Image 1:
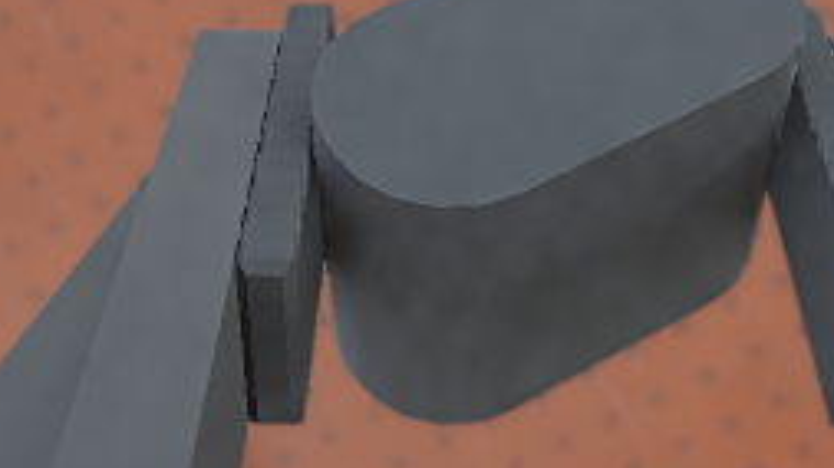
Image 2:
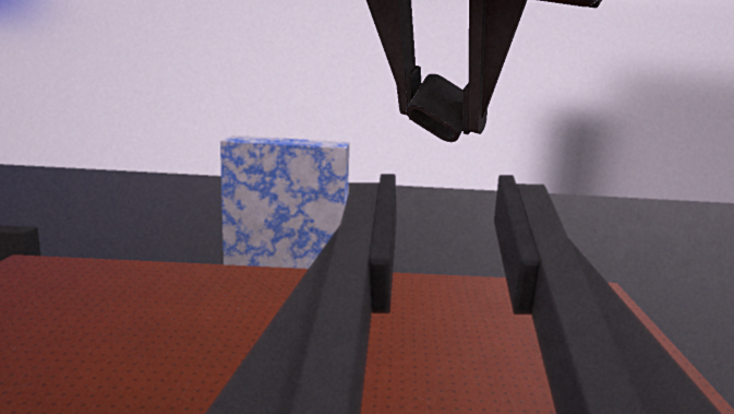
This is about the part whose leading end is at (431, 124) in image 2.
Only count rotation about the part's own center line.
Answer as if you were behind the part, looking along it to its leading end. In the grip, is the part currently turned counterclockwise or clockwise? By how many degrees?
counterclockwise, 31 degrees
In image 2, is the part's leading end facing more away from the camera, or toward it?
toward
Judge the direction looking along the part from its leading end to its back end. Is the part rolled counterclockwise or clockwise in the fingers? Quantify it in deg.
clockwise, 31 degrees
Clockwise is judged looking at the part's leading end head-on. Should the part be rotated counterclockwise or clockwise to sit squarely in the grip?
counterclockwise
